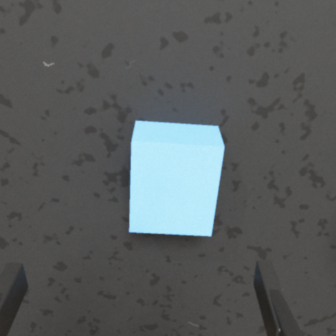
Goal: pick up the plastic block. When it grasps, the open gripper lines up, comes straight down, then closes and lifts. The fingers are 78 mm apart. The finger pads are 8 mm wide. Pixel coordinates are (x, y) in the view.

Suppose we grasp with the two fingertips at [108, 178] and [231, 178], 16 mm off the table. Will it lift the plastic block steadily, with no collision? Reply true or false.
true
